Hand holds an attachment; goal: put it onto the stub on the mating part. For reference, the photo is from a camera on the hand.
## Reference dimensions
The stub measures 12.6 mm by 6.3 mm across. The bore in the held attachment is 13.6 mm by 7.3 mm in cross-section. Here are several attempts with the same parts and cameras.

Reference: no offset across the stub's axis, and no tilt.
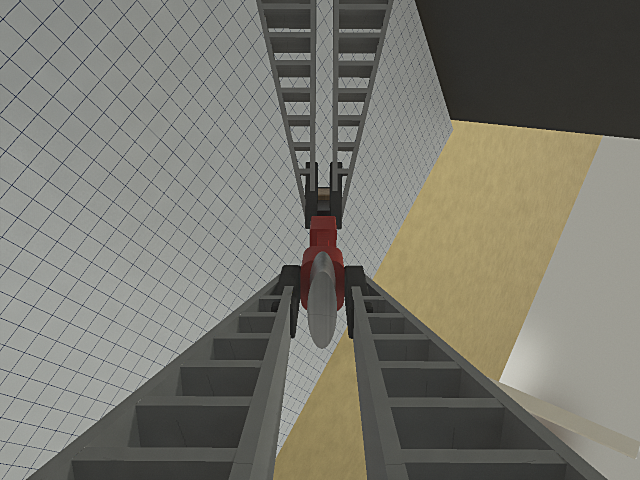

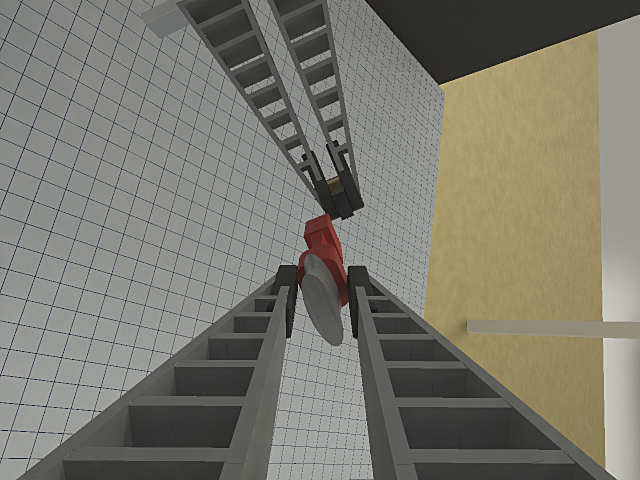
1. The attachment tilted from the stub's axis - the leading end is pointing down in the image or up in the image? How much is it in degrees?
3° up
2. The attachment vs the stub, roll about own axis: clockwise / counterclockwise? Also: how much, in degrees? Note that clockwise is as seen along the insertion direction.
1° clockwise
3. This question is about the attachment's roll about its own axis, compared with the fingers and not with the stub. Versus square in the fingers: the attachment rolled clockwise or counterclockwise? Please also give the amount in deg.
22° counterclockwise
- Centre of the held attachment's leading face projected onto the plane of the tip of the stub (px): (323, 231)
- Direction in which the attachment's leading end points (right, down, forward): [0.00, -0.28, 0.96]
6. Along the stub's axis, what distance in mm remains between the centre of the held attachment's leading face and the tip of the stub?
Unclear when looking along the axis: probably 0 to 20 mm. A side view would help.

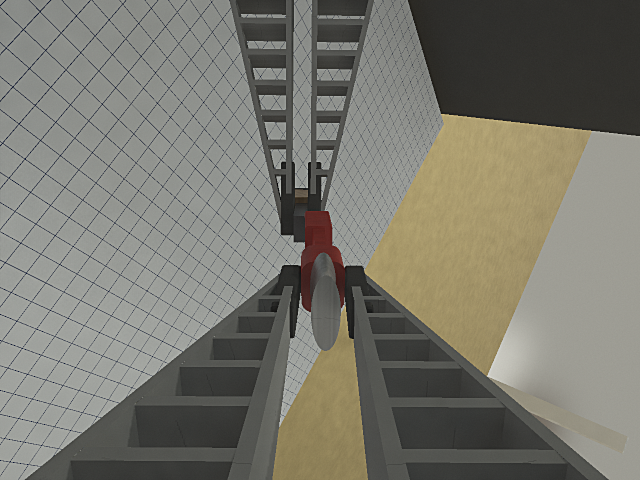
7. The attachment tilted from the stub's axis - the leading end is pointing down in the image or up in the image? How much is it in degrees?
1° up
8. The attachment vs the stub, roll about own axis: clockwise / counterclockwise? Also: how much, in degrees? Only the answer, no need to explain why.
0°
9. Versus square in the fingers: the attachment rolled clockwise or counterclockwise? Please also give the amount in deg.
0°
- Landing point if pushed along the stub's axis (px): (316, 228)
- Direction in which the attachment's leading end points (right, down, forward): [-0.04, -0.32, 0.95]
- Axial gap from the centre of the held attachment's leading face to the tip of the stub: 1.2 mm

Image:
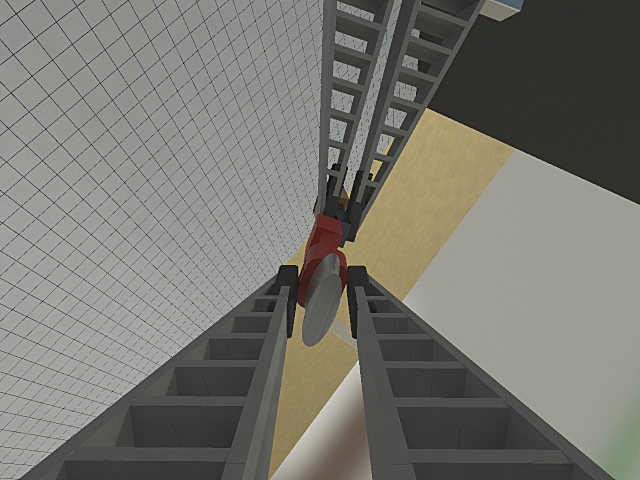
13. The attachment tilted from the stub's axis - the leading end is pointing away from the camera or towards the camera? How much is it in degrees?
10° away
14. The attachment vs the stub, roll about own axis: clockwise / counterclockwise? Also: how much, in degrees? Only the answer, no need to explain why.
3° clockwise
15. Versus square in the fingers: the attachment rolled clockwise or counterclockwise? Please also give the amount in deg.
20° clockwise
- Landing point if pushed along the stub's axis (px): (321, 230)
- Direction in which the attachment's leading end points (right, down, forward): [0.00, -0.28, 0.96]
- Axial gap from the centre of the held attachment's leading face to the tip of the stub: 5.0 mm

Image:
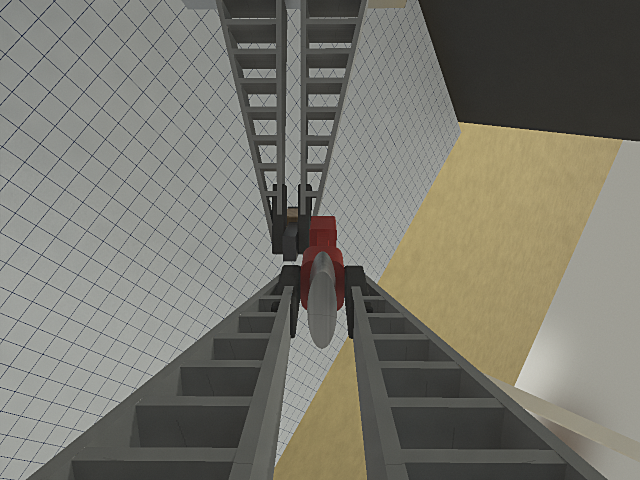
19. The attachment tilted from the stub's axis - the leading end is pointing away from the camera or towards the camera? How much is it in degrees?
1° away
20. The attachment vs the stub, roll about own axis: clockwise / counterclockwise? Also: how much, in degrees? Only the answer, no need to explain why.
0°
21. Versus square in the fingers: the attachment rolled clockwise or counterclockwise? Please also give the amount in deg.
0°
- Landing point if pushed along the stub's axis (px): (323, 230)
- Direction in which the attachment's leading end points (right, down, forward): [0.00, -0.28, 0.96]
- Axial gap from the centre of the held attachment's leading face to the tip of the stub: 7.4 mm

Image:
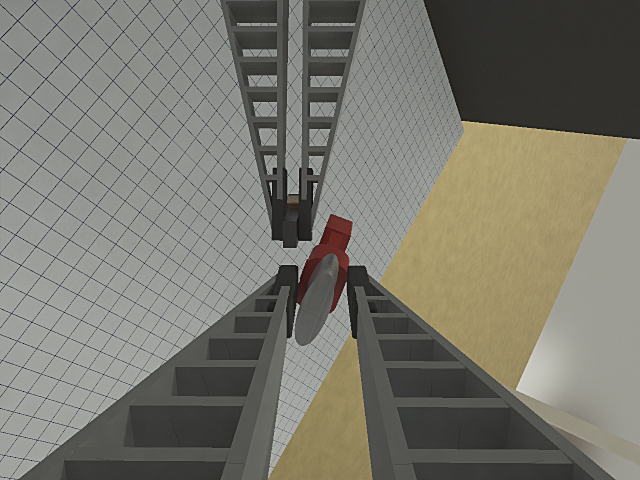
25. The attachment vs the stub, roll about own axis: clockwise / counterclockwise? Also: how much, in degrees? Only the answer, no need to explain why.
20° clockwise
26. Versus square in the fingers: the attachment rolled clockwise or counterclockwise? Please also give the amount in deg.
20° clockwise
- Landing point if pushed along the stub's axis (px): (335, 234)
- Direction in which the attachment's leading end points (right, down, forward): [0.09, -0.28, 0.96]
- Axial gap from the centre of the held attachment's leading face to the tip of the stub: 0.5 mm

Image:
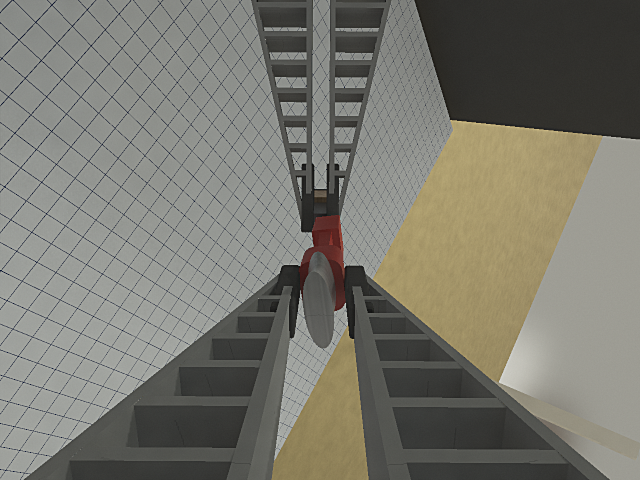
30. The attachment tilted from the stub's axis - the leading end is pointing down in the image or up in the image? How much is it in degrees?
0°
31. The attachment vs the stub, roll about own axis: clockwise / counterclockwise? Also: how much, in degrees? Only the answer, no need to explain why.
7° counterclockwise
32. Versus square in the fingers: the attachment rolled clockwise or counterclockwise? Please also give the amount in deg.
7° counterclockwise
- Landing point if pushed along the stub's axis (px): (329, 225)
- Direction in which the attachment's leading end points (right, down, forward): [0.05, -0.28, 0.96]
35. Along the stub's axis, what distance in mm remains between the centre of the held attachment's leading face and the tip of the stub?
Unclear when looking along the axis: probably 6 to 30 mm. A side view would help.
